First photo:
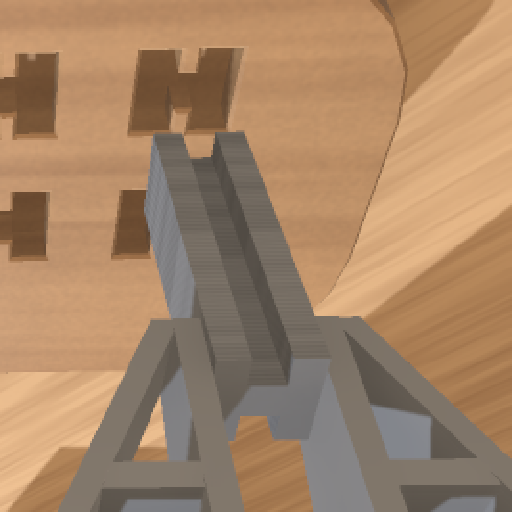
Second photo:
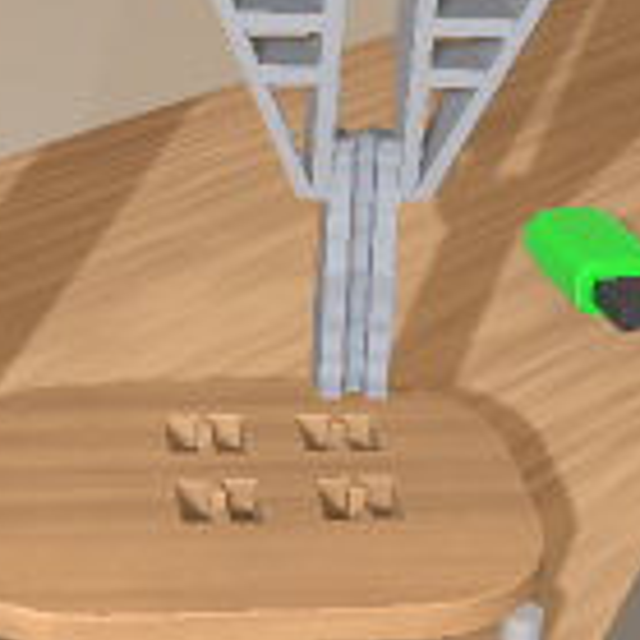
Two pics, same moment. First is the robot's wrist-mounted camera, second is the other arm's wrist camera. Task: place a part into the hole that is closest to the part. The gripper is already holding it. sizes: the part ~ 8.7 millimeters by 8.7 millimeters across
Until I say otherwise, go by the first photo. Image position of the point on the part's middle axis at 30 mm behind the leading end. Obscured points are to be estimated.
[254, 372]
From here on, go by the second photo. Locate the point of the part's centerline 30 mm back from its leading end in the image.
[359, 160]
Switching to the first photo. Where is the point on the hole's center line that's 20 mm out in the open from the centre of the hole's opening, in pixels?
[214, 230]
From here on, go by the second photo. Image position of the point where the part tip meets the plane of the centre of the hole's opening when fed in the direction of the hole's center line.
[344, 443]
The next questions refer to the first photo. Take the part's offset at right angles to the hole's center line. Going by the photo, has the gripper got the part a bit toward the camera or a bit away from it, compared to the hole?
A bit away from the camera, 3 mm.
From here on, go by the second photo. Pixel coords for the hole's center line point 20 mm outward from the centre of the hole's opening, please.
[349, 295]
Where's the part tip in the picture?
[347, 387]
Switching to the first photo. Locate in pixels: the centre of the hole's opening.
[185, 93]
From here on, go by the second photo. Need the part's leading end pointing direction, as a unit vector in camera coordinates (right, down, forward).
[-0.07, 0.92, 0.38]
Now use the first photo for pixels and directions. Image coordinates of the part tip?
[192, 171]
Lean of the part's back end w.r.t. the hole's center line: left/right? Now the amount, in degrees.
right, 3.3°
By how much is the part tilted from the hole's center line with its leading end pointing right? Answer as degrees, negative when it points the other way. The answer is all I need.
-3.3
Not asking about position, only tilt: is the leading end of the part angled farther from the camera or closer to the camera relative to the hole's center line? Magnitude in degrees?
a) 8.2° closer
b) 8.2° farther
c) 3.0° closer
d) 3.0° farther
b
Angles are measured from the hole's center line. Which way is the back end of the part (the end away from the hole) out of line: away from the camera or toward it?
Toward it
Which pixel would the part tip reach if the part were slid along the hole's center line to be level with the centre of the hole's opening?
[182, 118]
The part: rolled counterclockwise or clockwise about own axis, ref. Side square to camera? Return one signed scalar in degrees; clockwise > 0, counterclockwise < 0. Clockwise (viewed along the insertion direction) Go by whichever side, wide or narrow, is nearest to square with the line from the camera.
21.7
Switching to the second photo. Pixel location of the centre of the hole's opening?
[340, 432]
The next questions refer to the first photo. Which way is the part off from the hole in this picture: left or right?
left
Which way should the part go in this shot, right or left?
It should go right.
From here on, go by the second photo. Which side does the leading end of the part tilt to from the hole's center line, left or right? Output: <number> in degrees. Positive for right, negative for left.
0.9
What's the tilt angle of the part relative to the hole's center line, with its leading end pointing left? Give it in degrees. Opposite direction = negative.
-0.9
